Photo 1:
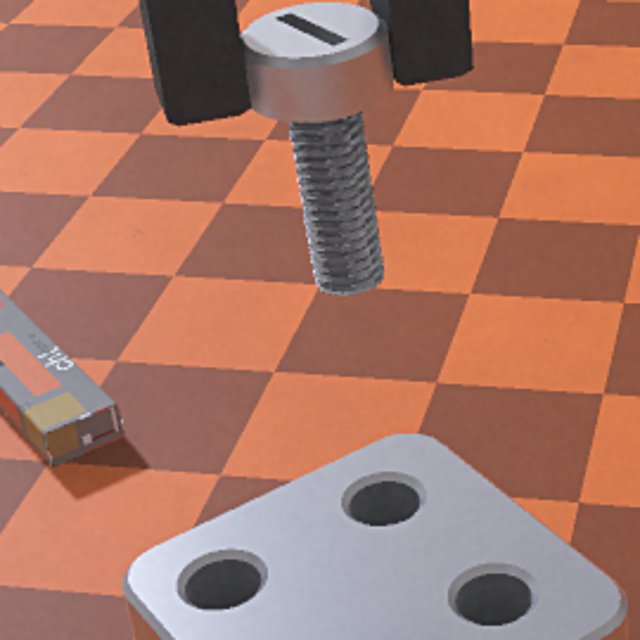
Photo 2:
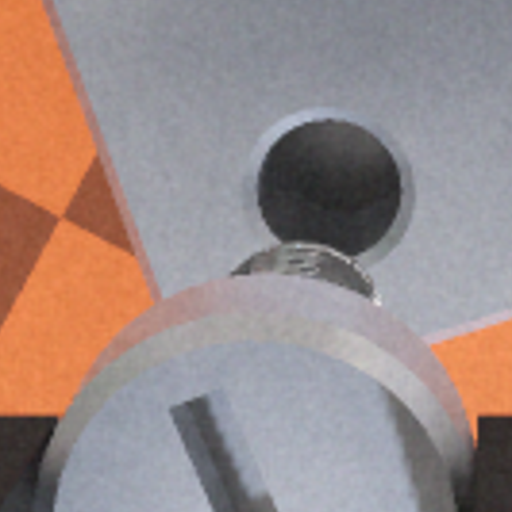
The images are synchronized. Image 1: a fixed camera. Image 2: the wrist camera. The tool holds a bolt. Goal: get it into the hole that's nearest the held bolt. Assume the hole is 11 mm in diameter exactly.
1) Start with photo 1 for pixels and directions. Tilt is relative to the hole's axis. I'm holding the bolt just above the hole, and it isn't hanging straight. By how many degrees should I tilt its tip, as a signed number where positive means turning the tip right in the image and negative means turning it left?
-2°
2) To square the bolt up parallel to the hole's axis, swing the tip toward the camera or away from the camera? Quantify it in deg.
0 degrees
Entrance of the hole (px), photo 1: [384, 498]
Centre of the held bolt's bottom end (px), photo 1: [350, 279]
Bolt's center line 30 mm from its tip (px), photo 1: [319, 82]
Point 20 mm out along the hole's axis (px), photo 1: [371, 392]
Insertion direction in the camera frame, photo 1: [0.02, 0.83, 0.56]
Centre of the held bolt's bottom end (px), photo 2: [300, 321]
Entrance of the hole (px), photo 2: [328, 192]
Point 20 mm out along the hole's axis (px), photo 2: [307, 248]
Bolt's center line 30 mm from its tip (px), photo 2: [267, 481]
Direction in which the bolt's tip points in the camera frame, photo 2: [-0.03, -0.17, 0.99]
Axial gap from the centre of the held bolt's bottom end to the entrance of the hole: 39.6 mm
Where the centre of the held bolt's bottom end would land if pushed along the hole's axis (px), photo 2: [343, 194]
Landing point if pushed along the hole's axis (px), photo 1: [376, 499]
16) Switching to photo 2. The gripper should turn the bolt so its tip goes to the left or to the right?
So the tip goes to the right.
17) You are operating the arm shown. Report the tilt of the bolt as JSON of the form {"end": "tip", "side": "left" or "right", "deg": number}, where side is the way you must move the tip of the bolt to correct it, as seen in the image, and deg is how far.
{"end": "tip", "side": "right", "deg": 2}
